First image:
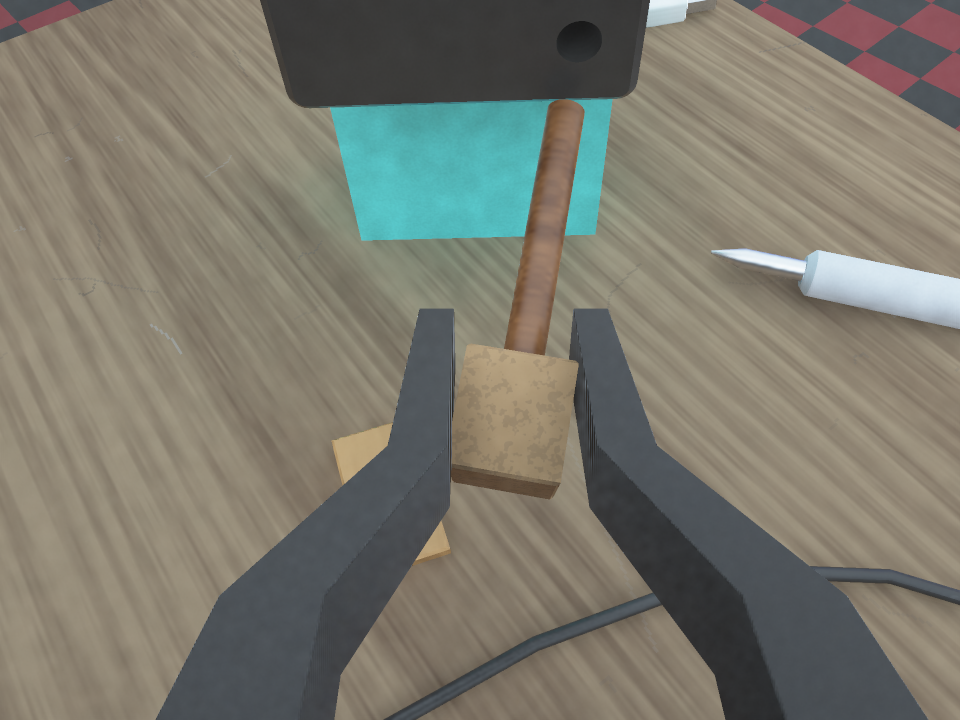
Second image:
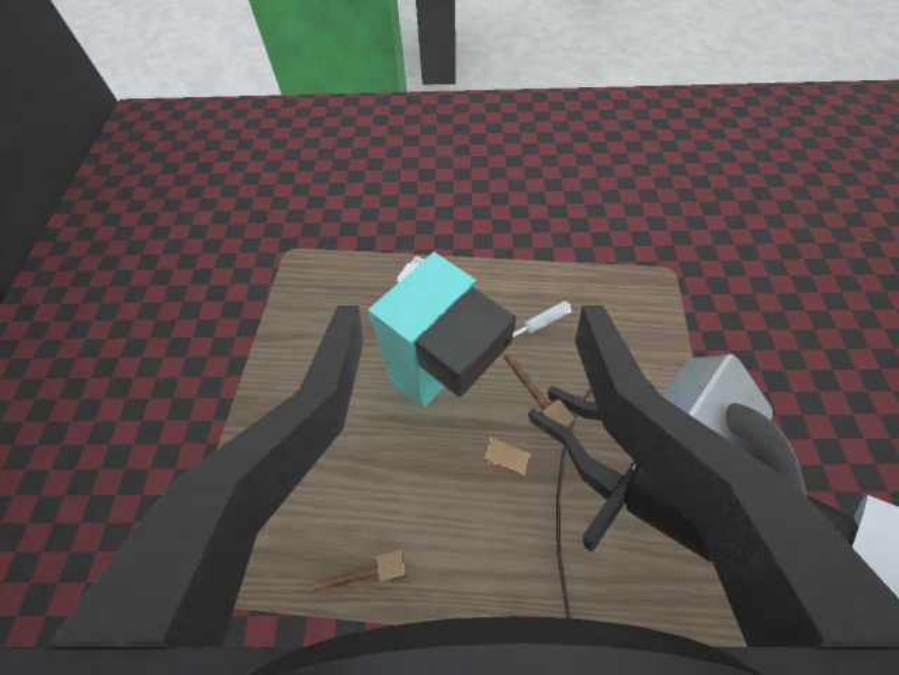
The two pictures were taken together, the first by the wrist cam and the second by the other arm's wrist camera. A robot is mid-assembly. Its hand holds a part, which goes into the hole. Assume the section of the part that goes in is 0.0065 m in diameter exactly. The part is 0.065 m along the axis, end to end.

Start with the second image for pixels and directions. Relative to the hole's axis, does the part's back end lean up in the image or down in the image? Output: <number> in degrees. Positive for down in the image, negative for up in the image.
17
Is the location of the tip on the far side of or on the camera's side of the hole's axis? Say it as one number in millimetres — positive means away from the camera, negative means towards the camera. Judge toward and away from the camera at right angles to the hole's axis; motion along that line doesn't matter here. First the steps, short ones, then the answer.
The second image: tip at [506, 354], hole at [505, 343]
The first image: tip at [566, 111], hole at [579, 42]
Let g be the gap along the axis, d the offset away from the second image's camera, and s the offset downward in the second image
s ≈ 6.3 mm
In the second image it looks 5.7 mm out along the axis: 0.97 g + 0.26 d = 5.7
In the first image it looks 10.5 mm out along the axis: 0.56 g + 0.8 d + 0.23 s = 10.5
Solving: g = 3.5 mm, d = 8.9 mm
Answer: 8.9
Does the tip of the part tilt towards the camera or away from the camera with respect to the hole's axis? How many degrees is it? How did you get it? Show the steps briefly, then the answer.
If it were straight, the part would be seen about 76° from end-on
It's seen about 87° from end-on
Its back end leans 87 - 76 = 11° away from the camera, so its tip points towards the camera
Answer: towards, 11°
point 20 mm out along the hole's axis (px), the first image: [589, 121]
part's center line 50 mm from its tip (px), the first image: [518, 387]
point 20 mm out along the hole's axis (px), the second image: [528, 359]
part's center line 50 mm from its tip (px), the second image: [549, 410]
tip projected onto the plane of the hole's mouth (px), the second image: [502, 352]
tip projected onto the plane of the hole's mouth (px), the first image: [564, 97]
